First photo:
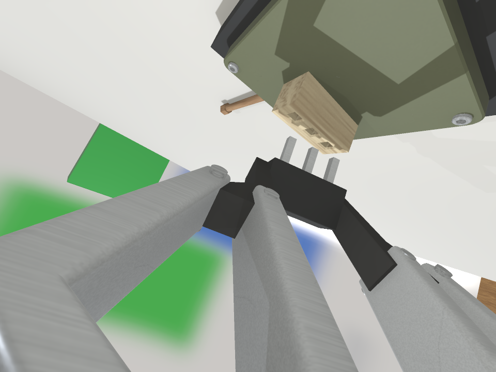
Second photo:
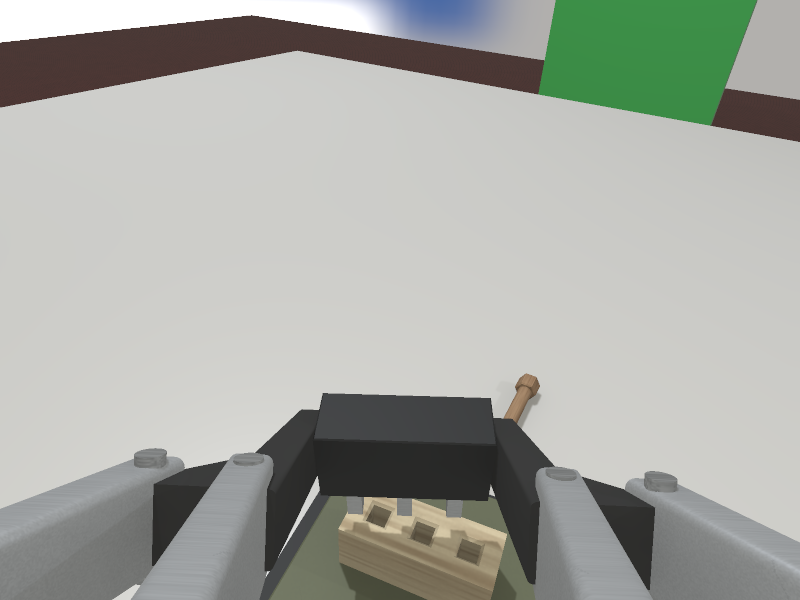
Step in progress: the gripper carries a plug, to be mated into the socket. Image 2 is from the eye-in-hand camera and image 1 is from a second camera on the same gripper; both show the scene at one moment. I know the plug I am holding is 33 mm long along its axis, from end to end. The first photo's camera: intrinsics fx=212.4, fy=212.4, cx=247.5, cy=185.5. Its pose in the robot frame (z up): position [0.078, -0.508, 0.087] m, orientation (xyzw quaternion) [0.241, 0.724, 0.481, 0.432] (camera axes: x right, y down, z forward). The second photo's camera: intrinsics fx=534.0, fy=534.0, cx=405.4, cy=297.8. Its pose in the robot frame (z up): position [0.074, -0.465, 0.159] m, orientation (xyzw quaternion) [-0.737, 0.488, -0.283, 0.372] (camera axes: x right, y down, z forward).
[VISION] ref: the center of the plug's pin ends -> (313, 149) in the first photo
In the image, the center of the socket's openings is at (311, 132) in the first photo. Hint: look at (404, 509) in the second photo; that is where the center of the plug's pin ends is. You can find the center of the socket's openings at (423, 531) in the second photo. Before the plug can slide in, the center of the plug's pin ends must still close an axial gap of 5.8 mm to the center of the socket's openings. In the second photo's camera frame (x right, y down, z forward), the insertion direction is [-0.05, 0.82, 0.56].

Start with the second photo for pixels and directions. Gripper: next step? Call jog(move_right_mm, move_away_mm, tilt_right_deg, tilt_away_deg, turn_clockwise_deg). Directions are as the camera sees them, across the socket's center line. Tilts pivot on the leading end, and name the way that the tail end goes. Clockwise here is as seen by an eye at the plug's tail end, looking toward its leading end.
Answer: jog(5.1, -1.6, 2, 2, 19)
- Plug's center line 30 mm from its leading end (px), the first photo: (294, 208)
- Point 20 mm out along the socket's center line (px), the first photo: (296, 170)
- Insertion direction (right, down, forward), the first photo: [0.39, -0.90, 0.16]
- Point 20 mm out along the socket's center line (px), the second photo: (429, 480)
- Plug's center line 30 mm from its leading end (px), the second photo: (405, 428)
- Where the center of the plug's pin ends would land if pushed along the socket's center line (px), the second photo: (403, 523)
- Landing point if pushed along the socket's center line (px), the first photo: (317, 138)
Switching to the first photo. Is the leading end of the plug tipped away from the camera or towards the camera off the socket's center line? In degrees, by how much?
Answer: Away, 1 degree
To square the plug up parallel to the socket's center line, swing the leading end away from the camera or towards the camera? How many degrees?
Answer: Towards, 1 degree
